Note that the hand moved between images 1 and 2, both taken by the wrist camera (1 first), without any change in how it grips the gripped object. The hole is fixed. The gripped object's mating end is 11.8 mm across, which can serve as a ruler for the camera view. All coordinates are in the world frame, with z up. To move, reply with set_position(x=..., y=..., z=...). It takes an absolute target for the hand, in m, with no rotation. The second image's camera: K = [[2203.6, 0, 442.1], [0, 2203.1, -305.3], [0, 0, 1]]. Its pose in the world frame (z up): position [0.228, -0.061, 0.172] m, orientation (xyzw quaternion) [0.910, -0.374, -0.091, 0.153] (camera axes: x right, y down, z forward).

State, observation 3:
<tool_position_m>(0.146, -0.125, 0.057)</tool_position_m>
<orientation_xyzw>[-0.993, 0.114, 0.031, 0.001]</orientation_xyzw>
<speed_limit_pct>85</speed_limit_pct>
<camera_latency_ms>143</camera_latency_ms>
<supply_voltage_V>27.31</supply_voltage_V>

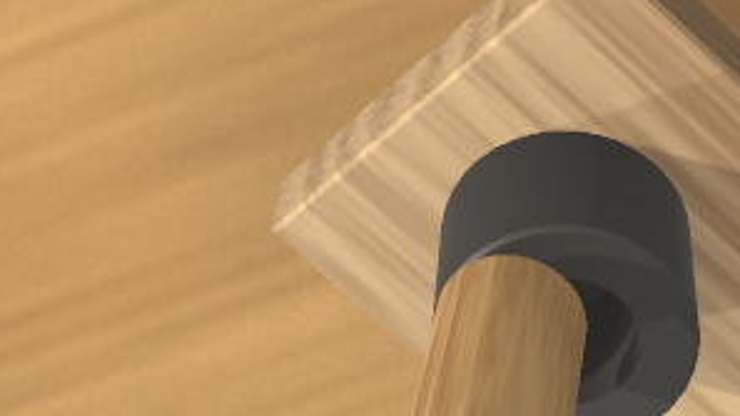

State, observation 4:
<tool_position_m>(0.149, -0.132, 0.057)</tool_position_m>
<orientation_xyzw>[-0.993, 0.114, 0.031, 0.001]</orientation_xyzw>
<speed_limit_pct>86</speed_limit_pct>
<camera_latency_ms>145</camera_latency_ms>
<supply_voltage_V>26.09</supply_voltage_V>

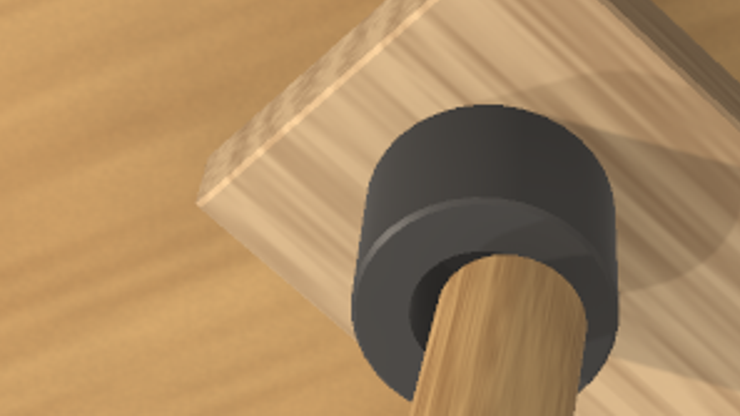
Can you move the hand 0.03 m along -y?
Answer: set_position(x=0.149, y=-0.162, z=0.057)
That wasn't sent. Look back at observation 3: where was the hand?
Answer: (0.146, -0.125, 0.057)
